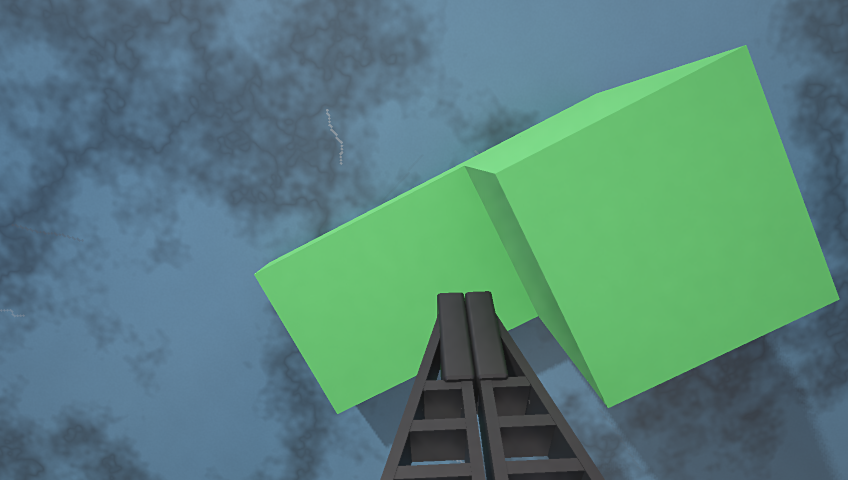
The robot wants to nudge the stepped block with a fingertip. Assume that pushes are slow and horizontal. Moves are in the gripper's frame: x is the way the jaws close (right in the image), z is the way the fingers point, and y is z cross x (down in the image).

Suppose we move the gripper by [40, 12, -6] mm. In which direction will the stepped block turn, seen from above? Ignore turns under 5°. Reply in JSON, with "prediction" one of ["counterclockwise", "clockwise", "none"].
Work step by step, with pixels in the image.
The push goes from [463, 311] to [634, 357].
In the image, it goes mostly right.
The center of mass is at [542, 235]. Projected to the push's height, it's at [574, 256].
The push's line passes below the center of mass.
Pushing right, below the center of mass, turns it counterclockwise.
Answer: {"prediction": "counterclockwise"}

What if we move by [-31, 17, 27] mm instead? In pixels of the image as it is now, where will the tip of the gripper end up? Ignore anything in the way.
[349, 287]

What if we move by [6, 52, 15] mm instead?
[472, 389]

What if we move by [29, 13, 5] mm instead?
[571, 327]

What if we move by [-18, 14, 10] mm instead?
[391, 322]

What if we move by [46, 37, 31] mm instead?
[590, 312]

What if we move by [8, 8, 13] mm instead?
[489, 295]
